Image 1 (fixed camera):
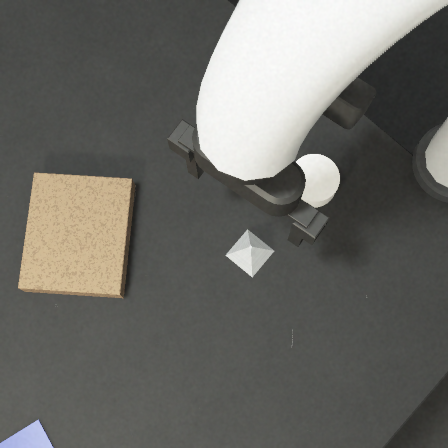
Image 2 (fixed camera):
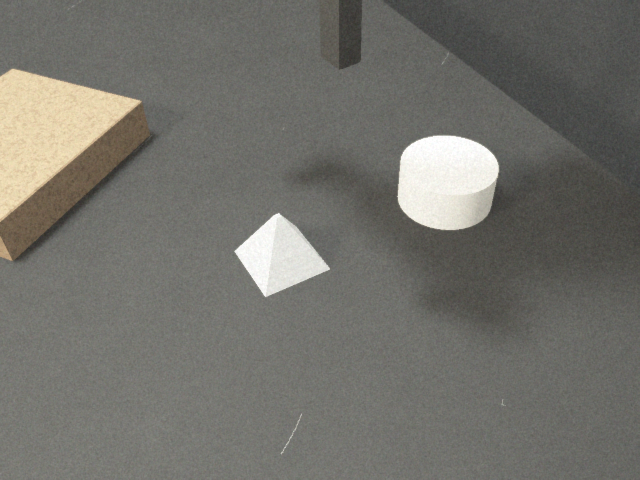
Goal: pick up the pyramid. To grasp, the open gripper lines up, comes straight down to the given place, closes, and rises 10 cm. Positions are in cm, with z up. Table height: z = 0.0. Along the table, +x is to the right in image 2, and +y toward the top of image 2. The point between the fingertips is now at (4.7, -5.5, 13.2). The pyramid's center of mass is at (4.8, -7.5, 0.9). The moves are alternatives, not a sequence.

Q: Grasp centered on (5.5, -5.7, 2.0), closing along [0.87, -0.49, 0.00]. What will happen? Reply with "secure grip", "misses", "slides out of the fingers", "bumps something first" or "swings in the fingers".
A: misses

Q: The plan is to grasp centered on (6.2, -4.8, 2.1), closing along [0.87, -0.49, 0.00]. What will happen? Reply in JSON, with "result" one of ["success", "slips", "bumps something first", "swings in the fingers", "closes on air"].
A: {"result": "closes on air"}

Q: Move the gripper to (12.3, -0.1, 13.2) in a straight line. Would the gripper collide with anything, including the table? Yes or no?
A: No
